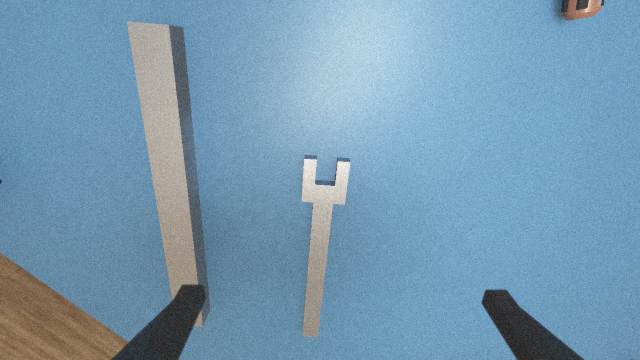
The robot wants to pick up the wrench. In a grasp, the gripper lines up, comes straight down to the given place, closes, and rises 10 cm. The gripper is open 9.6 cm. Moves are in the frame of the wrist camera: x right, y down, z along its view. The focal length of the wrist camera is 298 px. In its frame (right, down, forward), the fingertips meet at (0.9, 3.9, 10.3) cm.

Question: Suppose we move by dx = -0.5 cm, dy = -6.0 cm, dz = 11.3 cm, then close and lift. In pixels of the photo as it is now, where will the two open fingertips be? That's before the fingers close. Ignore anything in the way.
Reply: (258, 150) and (390, 152)

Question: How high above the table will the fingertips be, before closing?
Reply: 0.8 cm

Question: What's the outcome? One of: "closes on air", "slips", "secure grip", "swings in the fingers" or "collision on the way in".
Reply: closes on air
